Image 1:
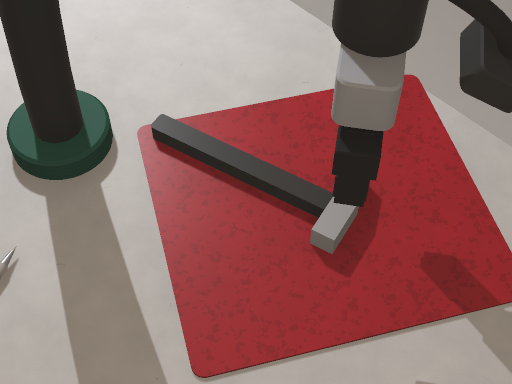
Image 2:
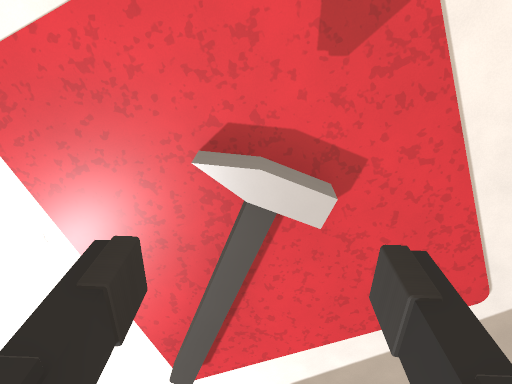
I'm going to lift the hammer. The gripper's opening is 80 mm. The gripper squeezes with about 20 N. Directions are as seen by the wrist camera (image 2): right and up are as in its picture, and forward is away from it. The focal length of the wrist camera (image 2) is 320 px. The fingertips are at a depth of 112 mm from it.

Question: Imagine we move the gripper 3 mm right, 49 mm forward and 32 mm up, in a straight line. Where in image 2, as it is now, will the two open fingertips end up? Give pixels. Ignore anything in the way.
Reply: [183, 178] and [342, 183]

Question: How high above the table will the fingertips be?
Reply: 29 mm

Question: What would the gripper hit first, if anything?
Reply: Nothing

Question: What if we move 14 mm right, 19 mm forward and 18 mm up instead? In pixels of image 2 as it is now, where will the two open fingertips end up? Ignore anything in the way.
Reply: [194, 210] and [390, 217]

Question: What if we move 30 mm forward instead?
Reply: [167, 249] and [349, 255]

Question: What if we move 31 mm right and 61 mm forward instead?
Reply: [241, 239] and [390, 244]

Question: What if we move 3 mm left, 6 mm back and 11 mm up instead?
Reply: [127, 236] and [369, 244]

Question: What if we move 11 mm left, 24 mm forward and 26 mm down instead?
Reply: [137, 311] and [325, 318]

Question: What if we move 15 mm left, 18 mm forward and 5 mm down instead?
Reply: [123, 267] and [320, 274]
